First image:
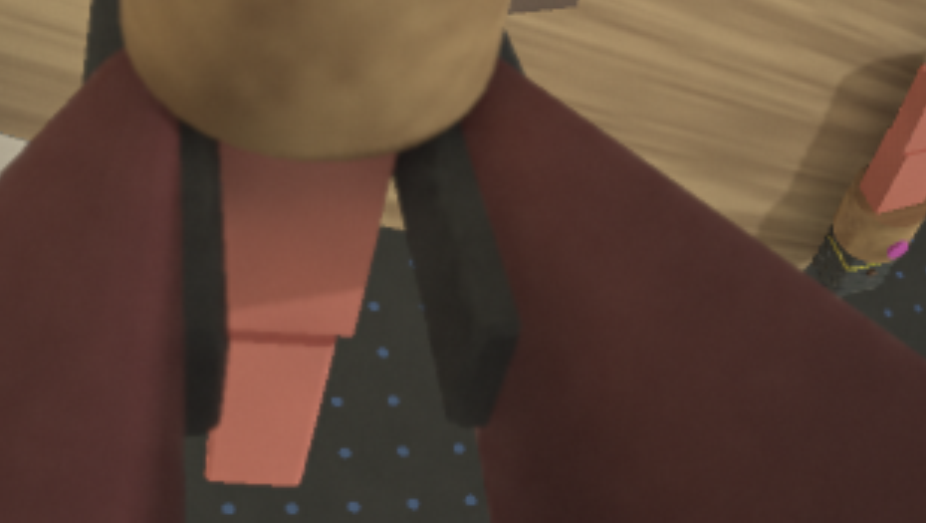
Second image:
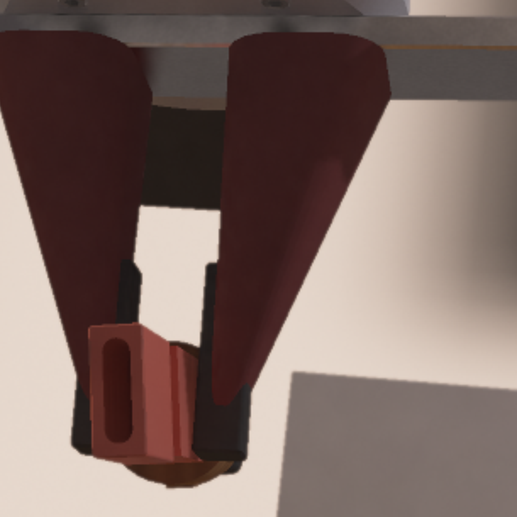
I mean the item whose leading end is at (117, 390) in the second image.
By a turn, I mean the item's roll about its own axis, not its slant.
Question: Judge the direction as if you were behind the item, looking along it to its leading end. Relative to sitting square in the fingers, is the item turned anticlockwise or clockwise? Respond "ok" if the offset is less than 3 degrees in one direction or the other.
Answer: Clockwise
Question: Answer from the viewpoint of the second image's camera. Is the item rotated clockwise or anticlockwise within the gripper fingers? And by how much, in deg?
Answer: 5 degrees anticlockwise
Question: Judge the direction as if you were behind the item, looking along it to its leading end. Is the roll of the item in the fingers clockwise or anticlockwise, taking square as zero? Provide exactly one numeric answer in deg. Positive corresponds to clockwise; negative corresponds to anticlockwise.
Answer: 5
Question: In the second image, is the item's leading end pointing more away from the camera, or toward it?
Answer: Toward
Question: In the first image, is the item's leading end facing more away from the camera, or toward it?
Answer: Away
